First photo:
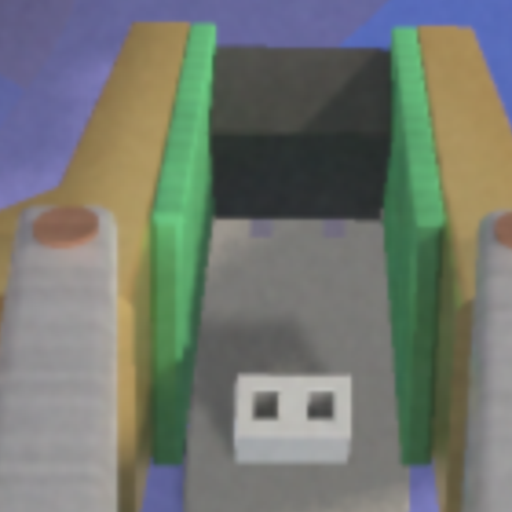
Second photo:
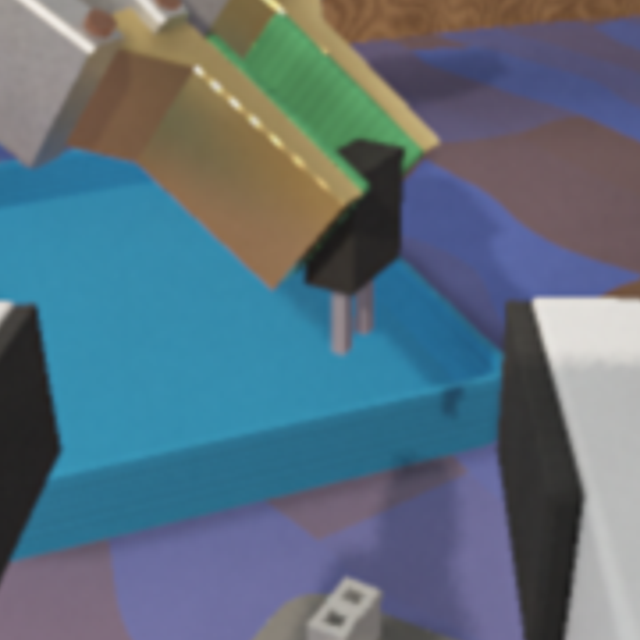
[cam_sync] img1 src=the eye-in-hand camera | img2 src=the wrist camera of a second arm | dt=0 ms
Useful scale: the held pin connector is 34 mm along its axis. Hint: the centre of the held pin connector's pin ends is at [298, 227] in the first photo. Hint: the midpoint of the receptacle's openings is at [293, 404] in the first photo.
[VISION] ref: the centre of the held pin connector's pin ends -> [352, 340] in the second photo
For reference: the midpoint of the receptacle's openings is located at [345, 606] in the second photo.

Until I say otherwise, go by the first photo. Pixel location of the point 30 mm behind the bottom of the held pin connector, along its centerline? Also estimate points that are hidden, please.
[301, 107]

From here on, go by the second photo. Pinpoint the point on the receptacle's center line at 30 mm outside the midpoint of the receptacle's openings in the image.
[346, 494]

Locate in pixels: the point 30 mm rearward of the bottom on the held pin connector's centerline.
[355, 178]

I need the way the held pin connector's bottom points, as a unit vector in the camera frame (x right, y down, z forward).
[-0.03, 0.81, 0.59]

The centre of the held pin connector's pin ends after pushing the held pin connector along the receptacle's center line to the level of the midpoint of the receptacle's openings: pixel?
[347, 607]

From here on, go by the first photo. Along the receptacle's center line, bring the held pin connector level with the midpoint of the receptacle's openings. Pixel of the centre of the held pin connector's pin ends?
[293, 399]

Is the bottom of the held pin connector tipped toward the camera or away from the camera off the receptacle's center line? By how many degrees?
0°

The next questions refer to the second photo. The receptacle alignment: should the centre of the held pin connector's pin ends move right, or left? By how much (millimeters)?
left, 0.5 mm
